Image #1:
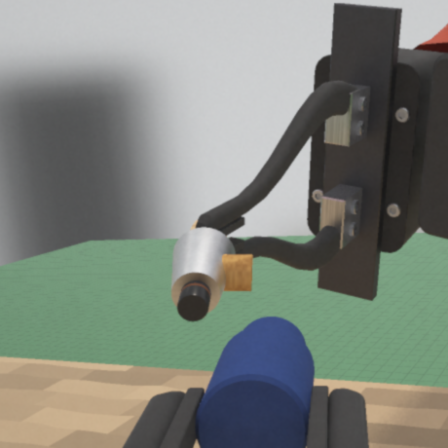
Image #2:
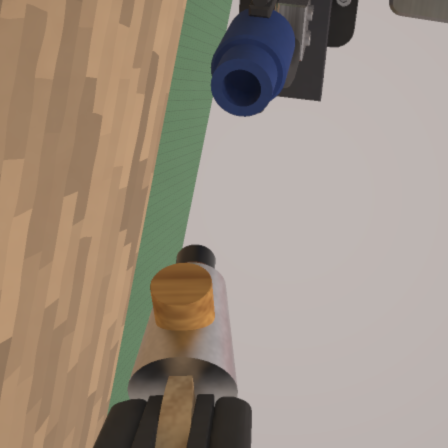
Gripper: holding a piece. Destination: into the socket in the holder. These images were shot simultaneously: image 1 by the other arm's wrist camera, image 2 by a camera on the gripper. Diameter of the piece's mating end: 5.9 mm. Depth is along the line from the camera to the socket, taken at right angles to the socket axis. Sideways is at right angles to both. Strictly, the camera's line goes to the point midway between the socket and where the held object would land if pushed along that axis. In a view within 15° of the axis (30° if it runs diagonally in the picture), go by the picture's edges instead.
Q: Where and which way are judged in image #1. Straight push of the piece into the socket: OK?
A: Not yet. Tilt the piece's rear end 8° right and 6° away from the camera, pivoting on its tip. Shift the piece 14.9 mm right and 9.1 mm towards the camera. Then guide it straight in.
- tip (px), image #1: (192, 308)
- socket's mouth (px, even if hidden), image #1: (271, 349)
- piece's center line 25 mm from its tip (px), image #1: (204, 255)
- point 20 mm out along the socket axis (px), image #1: (282, 305)
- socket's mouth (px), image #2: (241, 88)
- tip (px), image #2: (196, 258)
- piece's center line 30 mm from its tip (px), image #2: (179, 431)
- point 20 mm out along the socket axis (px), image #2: (218, 143)
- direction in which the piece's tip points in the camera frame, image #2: [-0.03, -0.61, 0.79]
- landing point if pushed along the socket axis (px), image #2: (226, 174)
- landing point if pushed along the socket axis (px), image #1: (157, 364)
